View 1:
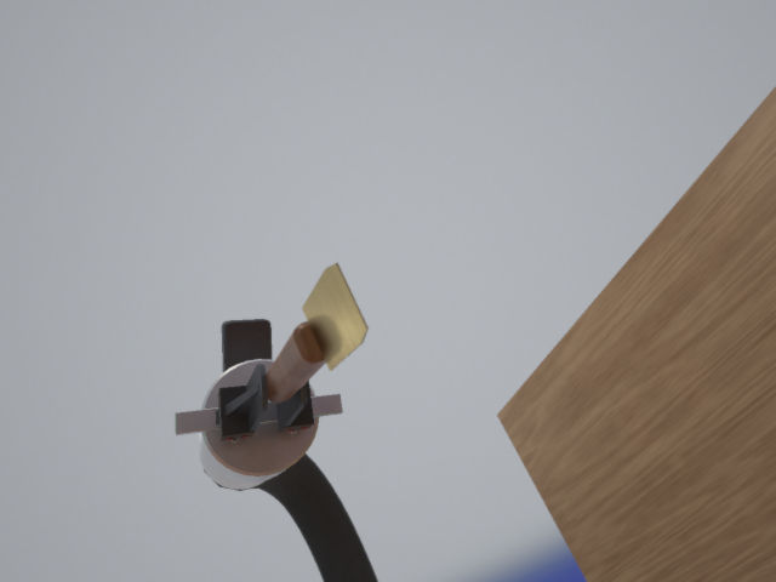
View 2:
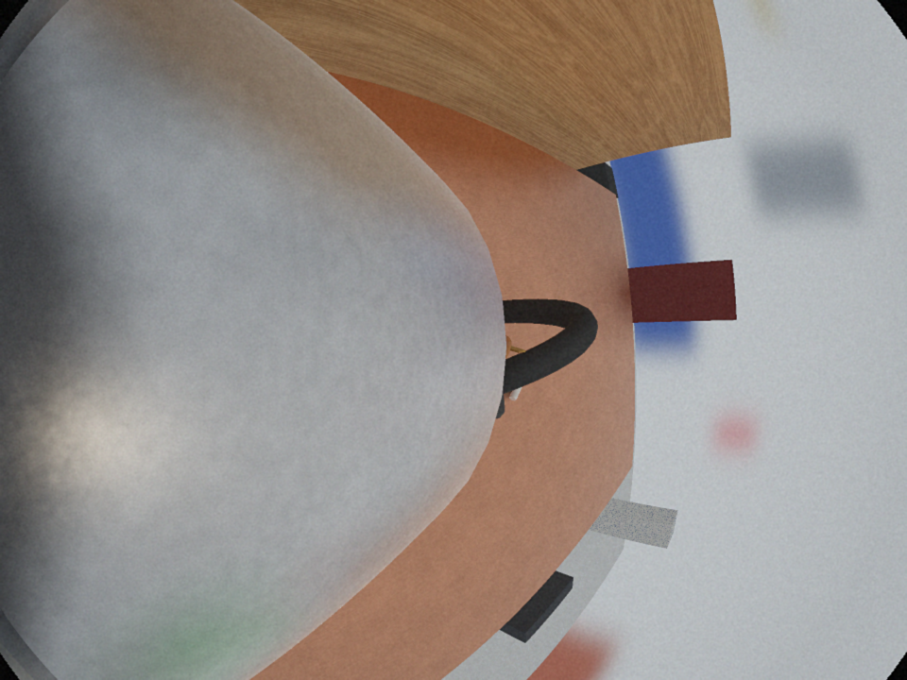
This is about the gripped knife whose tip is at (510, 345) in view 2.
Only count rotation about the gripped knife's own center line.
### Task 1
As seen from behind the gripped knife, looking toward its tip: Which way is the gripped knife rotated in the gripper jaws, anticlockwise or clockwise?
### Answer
clockwise
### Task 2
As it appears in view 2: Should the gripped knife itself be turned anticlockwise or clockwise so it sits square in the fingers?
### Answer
anticlockwise
